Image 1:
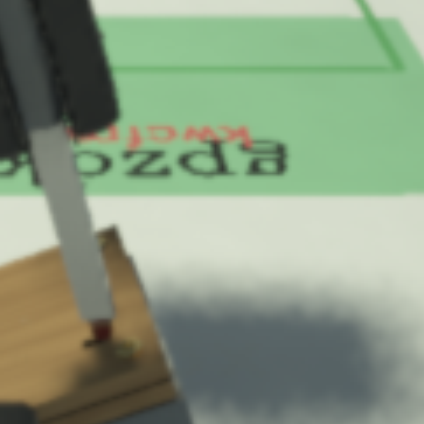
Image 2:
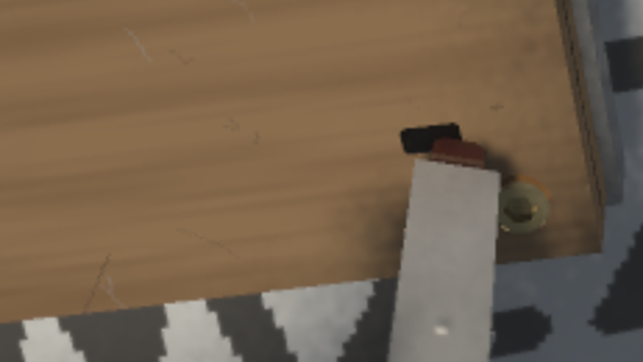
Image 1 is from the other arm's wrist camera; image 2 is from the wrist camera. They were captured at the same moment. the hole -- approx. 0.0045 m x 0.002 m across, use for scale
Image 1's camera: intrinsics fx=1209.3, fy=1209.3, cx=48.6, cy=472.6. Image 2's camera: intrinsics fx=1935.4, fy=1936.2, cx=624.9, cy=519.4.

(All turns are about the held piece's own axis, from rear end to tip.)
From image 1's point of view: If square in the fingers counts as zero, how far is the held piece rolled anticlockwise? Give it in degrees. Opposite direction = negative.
-12.6
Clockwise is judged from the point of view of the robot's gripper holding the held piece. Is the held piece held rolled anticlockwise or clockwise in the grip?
Clockwise
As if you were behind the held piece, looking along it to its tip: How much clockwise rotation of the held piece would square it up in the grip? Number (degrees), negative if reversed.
-12.6
